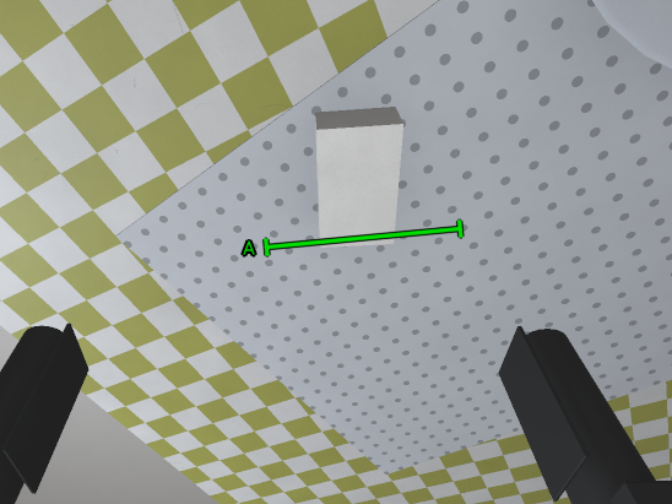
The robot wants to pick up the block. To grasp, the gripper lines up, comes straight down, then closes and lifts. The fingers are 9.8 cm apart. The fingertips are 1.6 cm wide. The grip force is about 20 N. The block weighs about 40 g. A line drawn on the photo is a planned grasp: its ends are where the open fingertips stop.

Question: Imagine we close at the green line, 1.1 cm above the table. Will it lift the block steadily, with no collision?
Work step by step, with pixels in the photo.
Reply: Open fingertips: [266, 247] and [460, 228]
Way in: clear.
The fingers overlap it by 1.0 cm from their tips.
Width at the pads: 3.5 cm
Once gripped, the pads press on it head-on.
Weight: about 40 g
Center of mass: [356, 180], 2.9 cm horizontally from the middle of where it's gripped
The pads can hold that.
Answer: Yes.
